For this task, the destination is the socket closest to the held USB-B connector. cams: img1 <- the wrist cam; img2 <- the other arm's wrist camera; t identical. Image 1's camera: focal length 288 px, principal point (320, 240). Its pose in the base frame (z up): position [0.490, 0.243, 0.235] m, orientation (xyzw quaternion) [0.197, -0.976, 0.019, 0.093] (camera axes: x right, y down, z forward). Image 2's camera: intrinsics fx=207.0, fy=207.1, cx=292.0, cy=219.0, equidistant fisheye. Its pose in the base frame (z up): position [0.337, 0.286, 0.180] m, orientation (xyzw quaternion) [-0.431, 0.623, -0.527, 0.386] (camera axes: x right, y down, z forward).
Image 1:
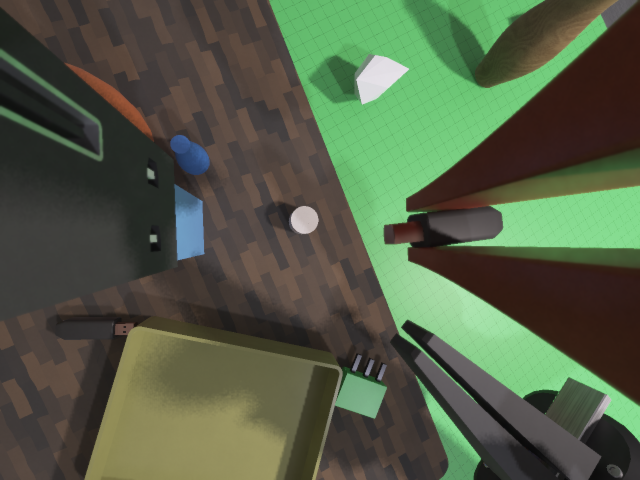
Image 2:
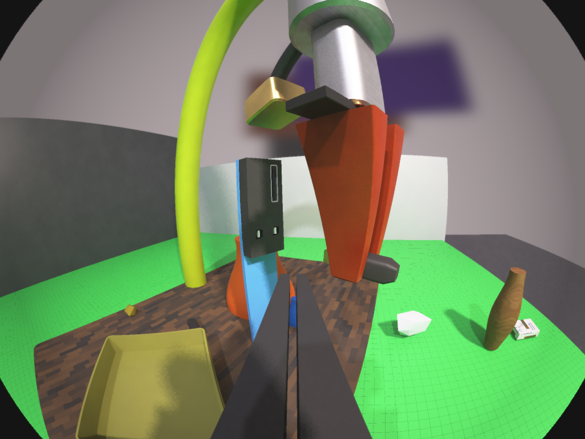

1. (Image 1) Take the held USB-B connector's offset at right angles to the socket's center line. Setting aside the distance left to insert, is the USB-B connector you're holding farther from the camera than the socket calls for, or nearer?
Farther
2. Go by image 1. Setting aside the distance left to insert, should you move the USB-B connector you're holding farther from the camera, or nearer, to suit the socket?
Nearer
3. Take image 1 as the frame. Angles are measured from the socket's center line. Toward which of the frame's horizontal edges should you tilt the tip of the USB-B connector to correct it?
Toward the top edge
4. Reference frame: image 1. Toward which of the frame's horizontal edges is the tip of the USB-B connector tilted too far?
Toward the bottom edge
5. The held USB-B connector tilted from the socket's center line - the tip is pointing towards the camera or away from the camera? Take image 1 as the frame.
towards
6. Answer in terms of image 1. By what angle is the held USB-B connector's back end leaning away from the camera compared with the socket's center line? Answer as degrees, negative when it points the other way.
4
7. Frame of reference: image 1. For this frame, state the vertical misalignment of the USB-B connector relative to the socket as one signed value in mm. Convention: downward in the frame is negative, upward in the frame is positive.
-1.2 mm
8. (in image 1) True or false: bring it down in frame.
False
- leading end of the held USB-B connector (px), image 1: (388, 234)
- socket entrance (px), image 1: (155, 238)
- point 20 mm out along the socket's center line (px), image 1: (224, 236)
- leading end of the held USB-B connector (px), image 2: (326, 254)
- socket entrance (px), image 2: (259, 234)
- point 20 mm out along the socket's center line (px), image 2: (273, 237)
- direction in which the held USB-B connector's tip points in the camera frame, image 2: [-0.75, -0.15, 0.64]
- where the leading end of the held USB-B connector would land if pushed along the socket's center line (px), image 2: (258, 237)
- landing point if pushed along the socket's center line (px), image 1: (159, 242)
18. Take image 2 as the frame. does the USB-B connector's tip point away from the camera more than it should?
no
